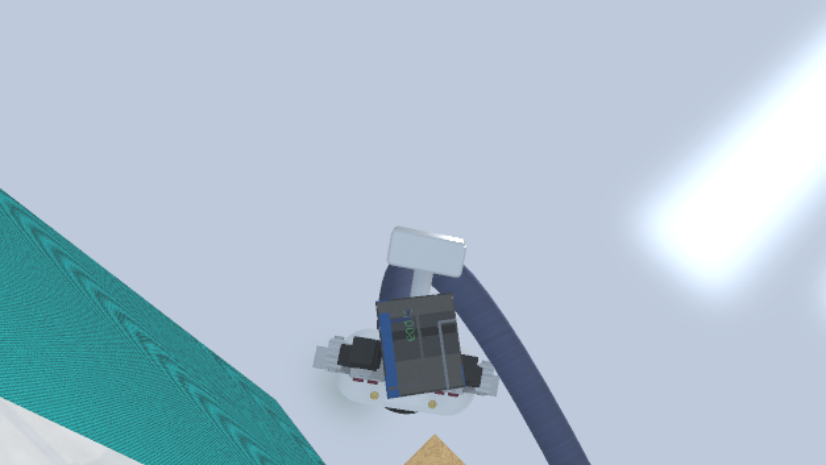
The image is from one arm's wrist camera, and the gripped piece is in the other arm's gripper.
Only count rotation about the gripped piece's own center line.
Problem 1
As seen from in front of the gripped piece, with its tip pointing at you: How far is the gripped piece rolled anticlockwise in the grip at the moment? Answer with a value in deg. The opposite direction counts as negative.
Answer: 18

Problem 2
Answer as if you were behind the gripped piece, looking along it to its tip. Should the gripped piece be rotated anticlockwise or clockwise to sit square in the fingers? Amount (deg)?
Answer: 18° anticlockwise

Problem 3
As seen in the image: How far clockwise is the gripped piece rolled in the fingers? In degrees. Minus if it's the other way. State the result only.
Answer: -18

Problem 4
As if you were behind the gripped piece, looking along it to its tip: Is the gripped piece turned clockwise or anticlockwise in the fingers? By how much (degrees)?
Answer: 18° clockwise
